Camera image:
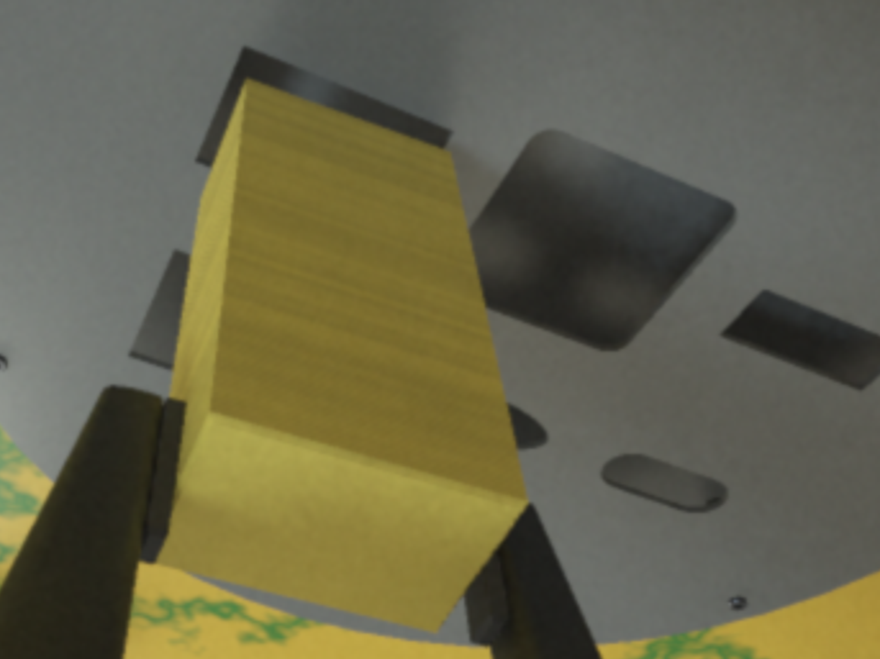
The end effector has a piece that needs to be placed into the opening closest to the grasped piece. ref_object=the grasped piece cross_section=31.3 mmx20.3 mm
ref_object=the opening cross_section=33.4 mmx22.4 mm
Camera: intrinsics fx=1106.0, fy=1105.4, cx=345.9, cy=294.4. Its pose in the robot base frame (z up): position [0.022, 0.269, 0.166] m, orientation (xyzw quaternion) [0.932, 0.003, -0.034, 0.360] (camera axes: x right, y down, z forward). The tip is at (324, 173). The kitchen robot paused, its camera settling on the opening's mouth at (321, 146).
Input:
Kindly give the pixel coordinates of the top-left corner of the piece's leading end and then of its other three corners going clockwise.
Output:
(249, 81), (445, 152), (392, 255), (206, 193)
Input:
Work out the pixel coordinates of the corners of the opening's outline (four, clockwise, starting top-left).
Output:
(243, 44), (454, 131), (390, 236), (194, 161)
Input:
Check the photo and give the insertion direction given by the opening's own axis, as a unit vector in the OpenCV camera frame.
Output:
[0.06, -0.67, 0.74]
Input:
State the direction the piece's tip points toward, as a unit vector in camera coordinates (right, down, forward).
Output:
[-0.03, -0.58, 0.82]
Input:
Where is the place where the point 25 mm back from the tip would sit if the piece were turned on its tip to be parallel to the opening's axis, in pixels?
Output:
(309, 285)
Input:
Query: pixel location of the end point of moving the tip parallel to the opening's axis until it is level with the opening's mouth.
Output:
(327, 148)
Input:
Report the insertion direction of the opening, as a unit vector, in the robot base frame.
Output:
[0.00, 0.00, -1.00]
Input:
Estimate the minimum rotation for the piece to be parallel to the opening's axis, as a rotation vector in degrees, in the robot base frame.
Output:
[7, -5, 0]
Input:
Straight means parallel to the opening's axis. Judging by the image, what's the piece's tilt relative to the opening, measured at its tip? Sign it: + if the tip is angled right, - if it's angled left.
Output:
-4°
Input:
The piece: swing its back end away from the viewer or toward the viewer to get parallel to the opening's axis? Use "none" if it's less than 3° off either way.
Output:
away
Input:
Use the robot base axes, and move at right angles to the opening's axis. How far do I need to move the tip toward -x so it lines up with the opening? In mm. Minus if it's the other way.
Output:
+1
